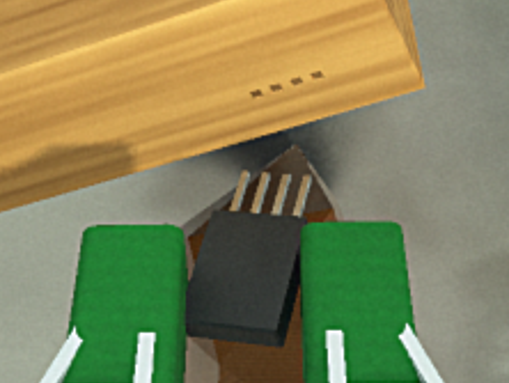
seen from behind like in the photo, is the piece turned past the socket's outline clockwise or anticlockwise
clockwise
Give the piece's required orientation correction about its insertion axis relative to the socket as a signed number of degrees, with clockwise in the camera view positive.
-8°
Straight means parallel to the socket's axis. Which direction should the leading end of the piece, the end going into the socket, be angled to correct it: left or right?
left
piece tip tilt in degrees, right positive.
17
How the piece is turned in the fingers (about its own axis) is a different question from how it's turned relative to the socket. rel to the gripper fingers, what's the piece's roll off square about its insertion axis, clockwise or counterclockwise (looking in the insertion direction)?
counterclockwise
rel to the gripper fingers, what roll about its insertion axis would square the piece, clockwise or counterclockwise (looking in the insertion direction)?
clockwise
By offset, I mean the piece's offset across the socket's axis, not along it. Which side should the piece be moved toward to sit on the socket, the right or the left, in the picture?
right
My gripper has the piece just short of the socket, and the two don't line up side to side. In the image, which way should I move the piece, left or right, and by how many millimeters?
Right, 2 mm
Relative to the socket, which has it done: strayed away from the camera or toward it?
away
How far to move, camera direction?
8 mm toward the camera.
